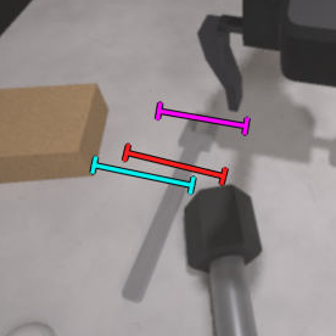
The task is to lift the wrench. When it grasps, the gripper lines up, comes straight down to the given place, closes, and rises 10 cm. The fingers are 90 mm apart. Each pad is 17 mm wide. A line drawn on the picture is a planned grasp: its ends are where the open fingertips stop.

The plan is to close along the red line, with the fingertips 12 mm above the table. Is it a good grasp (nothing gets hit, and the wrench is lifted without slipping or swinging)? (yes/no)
no
